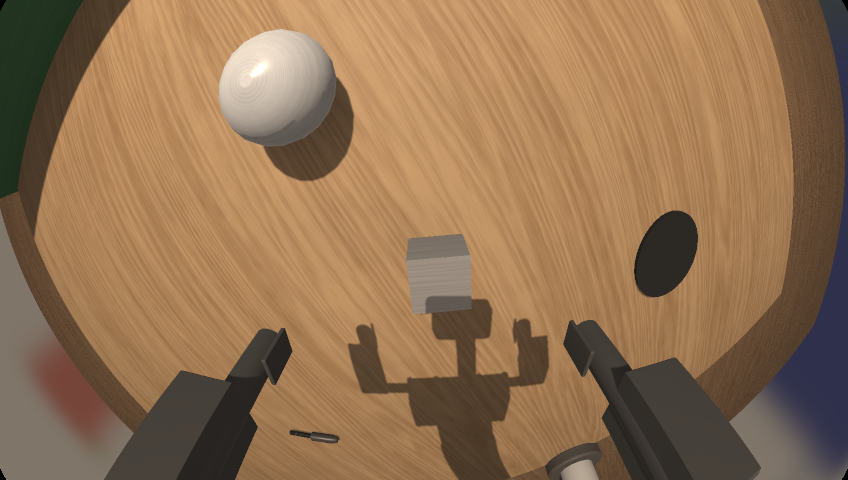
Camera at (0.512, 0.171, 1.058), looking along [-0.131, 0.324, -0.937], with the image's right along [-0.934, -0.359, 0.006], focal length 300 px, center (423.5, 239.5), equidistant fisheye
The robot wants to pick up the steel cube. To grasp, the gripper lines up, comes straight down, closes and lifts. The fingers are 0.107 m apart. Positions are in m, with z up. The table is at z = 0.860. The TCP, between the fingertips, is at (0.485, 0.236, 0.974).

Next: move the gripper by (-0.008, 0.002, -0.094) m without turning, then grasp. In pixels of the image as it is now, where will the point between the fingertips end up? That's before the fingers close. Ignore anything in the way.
(435, 253)

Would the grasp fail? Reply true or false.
false
